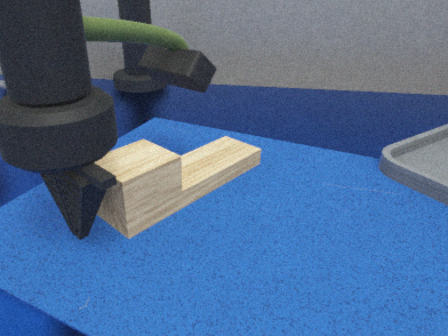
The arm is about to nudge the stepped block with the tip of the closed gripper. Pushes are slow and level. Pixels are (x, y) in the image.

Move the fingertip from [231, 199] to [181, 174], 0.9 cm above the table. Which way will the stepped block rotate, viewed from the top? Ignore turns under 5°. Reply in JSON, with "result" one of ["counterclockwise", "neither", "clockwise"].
{"result": "counterclockwise"}
